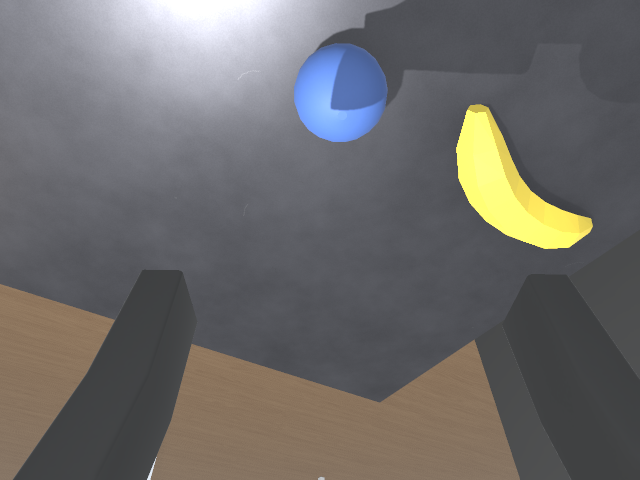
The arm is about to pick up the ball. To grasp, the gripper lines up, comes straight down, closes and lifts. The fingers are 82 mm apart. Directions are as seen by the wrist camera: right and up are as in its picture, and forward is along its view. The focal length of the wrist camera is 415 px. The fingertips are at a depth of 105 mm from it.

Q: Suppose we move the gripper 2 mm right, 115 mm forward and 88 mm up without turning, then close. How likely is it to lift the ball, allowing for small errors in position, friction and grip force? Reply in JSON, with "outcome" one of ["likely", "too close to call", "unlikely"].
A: {"outcome": "likely"}

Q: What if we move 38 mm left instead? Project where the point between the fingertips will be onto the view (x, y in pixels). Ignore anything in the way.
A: (201, 300)

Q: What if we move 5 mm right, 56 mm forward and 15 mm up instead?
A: (354, 240)

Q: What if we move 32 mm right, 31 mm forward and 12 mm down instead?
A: (443, 324)

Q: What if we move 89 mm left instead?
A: (2, 300)
